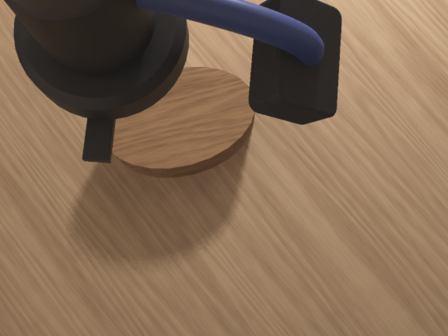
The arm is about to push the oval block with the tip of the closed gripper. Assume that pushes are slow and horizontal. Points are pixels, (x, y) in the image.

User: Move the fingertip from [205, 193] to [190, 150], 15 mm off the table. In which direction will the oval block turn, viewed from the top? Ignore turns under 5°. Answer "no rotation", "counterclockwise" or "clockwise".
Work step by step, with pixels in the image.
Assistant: In the image, it goes mostly up.
The center of mass is at [181, 123].
The push's line passes through the center of mass.
Pushing up, through the center of mass, slides it with almost no turn.
Answer: no rotation
